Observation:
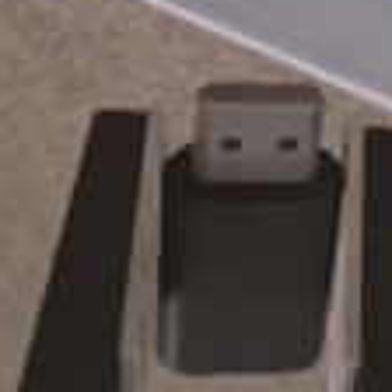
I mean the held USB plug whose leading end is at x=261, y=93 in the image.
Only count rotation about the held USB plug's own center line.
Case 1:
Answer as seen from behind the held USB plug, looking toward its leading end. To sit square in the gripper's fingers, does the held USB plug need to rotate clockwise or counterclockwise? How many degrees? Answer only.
Counterclockwise, 6°
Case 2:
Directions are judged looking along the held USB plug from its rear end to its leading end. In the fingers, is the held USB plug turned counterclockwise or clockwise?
Clockwise
